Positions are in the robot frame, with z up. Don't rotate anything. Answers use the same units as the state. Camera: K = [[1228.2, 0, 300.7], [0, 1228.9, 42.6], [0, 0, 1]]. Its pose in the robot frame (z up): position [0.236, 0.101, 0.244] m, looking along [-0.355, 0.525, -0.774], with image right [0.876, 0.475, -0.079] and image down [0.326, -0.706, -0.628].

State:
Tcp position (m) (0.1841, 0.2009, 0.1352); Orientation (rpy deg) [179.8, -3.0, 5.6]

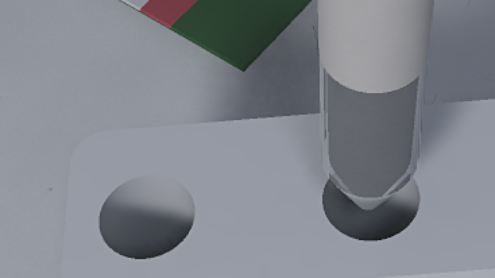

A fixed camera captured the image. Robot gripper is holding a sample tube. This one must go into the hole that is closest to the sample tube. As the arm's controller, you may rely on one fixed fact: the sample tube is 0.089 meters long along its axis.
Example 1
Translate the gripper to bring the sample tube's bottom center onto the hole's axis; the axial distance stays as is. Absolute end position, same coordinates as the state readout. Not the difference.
(0.1840, 0.2021, 0.1352)
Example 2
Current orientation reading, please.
[179.8, -3.0, 5.6]
